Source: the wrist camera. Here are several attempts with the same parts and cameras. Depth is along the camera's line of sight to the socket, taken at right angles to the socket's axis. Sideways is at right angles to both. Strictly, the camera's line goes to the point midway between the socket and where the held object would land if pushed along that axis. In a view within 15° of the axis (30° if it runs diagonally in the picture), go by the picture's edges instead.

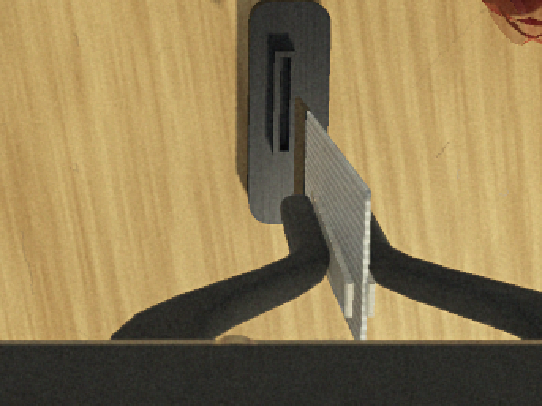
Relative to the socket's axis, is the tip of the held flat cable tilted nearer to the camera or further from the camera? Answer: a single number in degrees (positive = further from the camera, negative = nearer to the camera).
0

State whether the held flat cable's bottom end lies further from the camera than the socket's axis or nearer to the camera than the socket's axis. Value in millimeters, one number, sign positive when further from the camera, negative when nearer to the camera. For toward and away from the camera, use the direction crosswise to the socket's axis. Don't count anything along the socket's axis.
2

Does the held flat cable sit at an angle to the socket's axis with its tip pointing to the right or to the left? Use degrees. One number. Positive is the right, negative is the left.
-3

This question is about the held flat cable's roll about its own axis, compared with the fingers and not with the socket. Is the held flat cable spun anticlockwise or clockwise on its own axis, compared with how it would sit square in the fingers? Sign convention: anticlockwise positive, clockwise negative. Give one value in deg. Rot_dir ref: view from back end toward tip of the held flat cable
0
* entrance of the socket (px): x=284, y=104

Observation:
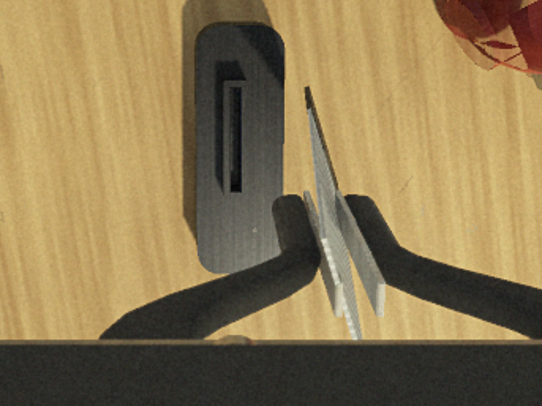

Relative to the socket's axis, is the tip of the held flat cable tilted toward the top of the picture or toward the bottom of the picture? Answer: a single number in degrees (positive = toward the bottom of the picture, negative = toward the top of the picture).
-11

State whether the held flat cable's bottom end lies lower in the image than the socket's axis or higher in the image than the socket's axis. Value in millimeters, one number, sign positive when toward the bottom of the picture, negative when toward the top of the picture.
-4

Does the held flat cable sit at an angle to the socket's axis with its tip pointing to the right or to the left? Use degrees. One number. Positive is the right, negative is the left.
10

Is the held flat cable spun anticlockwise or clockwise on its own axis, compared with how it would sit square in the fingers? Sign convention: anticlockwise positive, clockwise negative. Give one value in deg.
18
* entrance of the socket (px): x=235, y=140

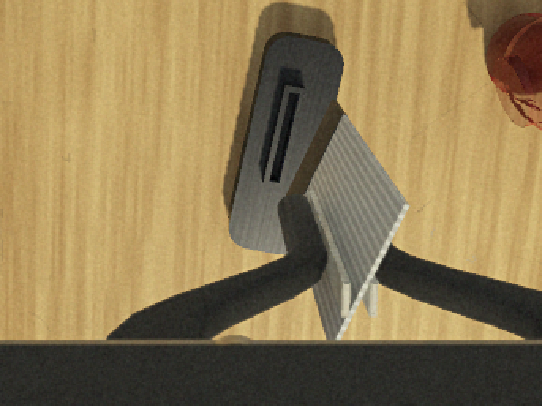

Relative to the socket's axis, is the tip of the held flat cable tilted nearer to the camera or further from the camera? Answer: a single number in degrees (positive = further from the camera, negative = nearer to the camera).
0

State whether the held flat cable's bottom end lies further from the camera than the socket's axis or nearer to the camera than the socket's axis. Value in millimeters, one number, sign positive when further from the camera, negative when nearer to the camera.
-7

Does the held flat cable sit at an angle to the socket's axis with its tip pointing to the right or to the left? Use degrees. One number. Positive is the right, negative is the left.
0

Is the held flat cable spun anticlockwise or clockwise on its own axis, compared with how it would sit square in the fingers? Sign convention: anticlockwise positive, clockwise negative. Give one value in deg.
-23
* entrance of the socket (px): x=284, y=138

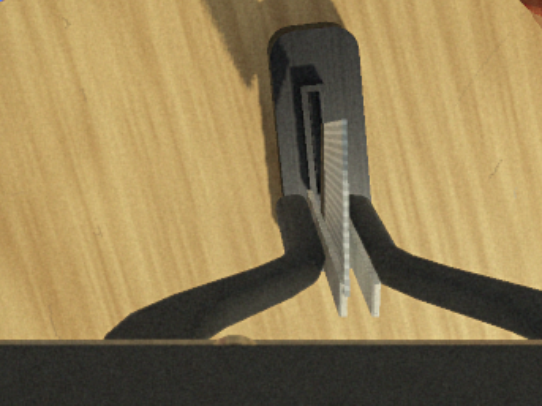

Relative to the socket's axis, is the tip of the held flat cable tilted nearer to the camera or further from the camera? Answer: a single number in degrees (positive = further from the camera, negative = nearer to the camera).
20

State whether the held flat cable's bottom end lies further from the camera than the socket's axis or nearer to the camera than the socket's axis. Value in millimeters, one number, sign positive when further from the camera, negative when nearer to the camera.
3

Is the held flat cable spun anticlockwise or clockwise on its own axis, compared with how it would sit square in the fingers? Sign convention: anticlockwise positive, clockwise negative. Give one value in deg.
-1
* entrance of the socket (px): x=318, y=143

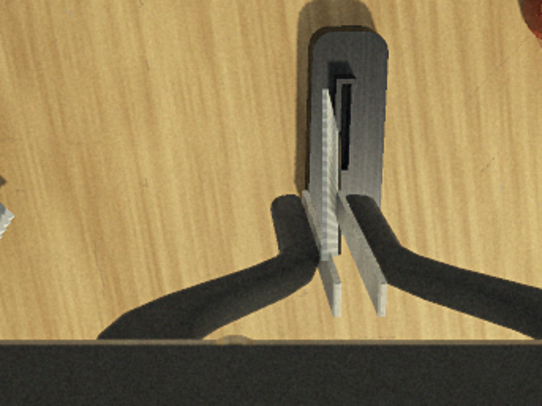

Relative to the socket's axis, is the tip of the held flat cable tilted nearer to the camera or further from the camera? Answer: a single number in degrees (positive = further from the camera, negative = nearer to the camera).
33

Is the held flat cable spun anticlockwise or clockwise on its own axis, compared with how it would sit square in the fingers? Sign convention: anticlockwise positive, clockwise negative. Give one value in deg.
-4
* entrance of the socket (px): x=345, y=127

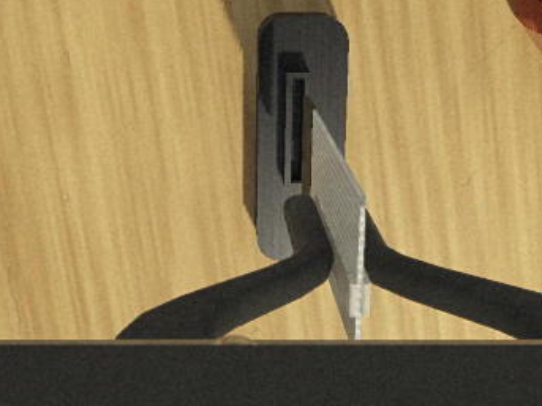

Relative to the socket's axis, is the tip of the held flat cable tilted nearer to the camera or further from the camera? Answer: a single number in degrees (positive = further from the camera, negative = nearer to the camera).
0

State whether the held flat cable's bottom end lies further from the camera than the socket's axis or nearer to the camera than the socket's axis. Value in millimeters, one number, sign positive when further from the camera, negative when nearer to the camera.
0

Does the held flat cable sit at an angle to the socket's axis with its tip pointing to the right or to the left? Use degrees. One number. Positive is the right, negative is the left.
0

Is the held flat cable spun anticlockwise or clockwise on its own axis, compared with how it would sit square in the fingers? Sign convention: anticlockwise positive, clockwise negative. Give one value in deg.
0
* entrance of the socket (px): x=297, y=131
